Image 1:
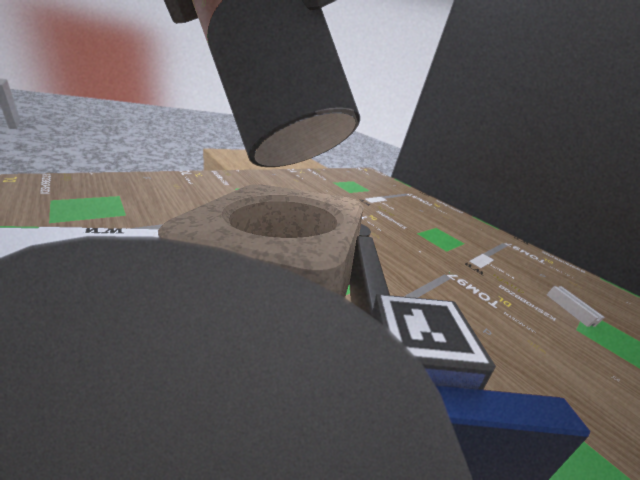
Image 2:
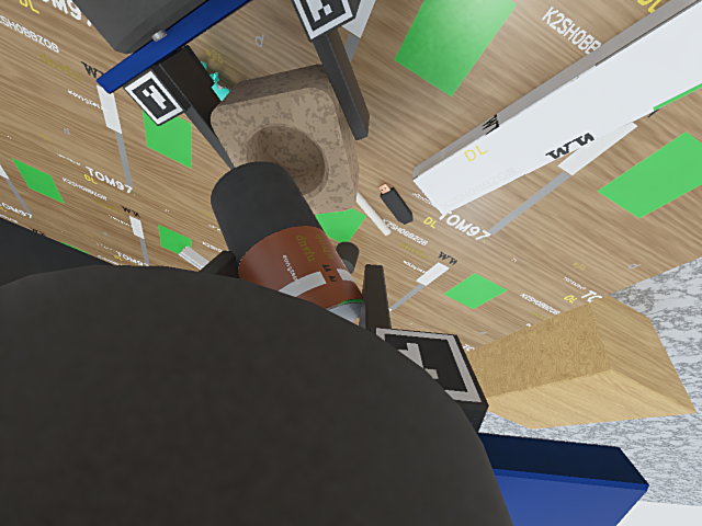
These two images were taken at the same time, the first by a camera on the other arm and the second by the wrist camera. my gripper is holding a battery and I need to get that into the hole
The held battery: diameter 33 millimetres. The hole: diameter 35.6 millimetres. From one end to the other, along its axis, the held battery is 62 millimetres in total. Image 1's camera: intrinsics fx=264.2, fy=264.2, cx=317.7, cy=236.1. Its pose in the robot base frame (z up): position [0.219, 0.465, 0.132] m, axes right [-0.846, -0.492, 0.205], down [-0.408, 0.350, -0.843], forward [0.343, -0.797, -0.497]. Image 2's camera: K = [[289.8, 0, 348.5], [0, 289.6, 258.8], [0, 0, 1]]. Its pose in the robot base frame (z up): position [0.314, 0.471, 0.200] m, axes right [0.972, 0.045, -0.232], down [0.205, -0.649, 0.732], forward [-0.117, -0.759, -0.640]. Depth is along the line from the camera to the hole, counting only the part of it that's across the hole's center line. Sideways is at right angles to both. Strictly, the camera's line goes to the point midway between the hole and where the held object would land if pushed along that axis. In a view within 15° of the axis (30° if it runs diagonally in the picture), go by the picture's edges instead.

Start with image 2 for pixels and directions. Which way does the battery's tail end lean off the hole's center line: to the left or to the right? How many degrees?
33.9° right
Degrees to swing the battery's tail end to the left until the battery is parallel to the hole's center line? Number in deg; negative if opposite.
33.9
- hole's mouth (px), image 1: (284, 212)
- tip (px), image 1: (305, 143)
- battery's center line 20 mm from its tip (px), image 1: (281, 77)
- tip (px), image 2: (254, 195)
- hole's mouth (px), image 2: (285, 167)
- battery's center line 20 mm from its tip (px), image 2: (273, 232)
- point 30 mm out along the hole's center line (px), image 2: (268, 211)
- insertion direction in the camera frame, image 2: [0.08, -0.77, 0.64]
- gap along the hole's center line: 22.7 mm
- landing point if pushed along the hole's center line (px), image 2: (269, 163)
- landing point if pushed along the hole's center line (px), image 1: (301, 218)
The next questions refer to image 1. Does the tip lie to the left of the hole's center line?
no
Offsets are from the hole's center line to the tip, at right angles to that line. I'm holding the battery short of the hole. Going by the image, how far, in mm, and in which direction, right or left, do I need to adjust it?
5.4 mm, left
